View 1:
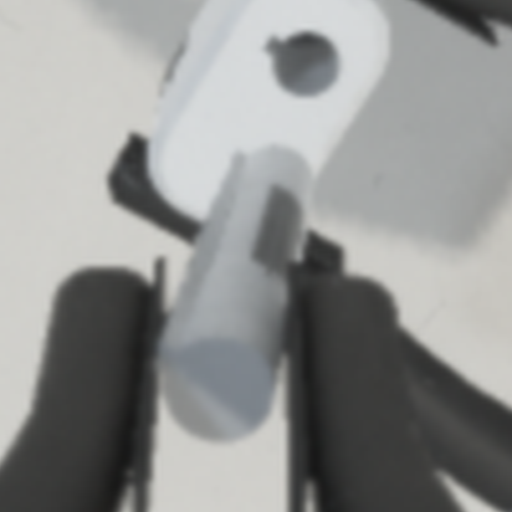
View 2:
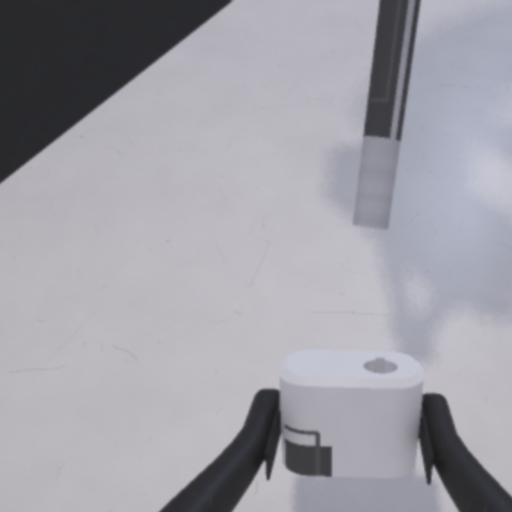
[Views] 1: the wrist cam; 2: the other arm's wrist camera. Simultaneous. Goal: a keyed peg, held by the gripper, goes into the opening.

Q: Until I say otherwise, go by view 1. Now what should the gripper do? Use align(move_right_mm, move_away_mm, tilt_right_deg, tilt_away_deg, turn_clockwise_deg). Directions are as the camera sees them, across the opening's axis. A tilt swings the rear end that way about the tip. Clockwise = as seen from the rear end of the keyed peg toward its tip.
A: align(3.1, -2.2, 3, 8, 1)

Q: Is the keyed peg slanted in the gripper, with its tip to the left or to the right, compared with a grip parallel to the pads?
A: right
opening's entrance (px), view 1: x=306, y=64
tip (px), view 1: x=275, y=182
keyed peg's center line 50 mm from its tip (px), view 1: x=232, y=340
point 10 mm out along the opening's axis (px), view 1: x=306, y=94
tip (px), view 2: x=370, y=227
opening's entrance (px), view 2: x=380, y=366
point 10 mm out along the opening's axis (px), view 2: x=382, y=323
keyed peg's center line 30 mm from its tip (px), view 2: x=392, y=57
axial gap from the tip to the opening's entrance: 29.8 mm
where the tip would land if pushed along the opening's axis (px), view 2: x=365, y=363
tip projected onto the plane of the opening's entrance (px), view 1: x=278, y=83

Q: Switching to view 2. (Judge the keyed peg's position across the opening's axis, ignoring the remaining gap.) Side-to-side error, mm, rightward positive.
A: -3.5 mm

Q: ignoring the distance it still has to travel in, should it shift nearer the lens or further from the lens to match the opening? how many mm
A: nearer the lens, 1.4 mm

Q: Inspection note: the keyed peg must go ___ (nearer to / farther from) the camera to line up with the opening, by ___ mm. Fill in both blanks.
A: Nearer to, 1.4 mm
